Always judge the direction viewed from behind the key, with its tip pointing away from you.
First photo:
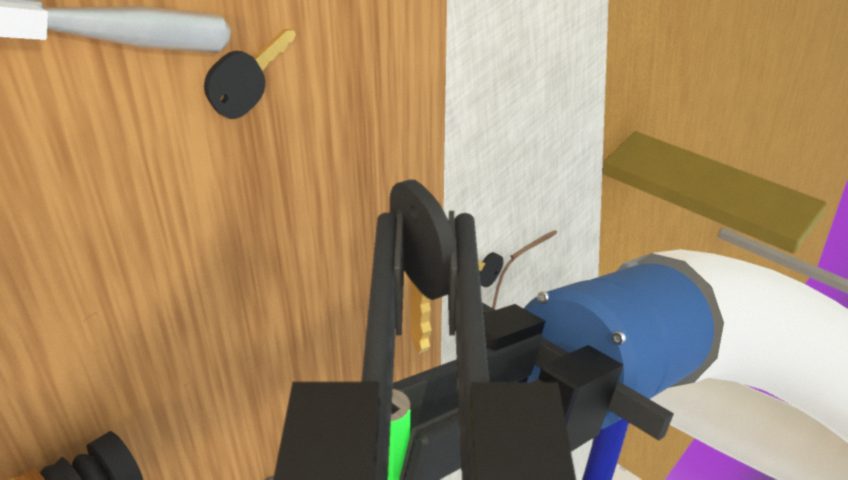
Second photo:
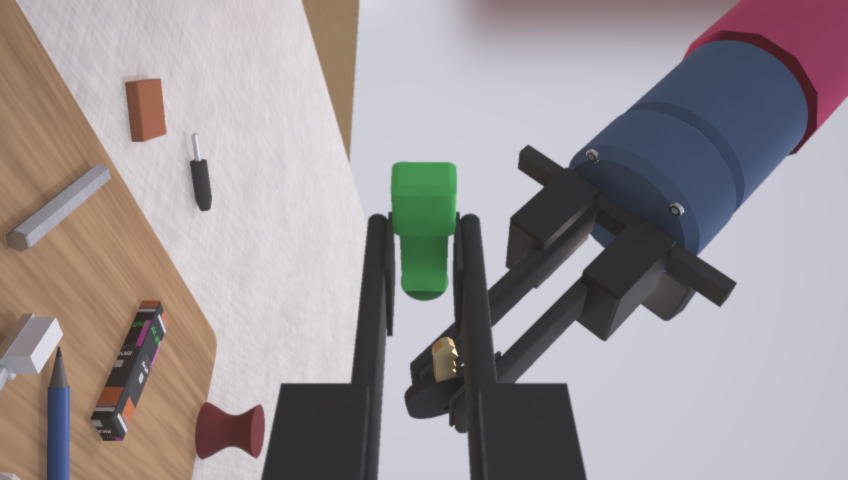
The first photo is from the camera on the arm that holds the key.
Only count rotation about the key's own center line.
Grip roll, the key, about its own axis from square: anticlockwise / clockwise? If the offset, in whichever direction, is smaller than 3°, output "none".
Anticlockwise
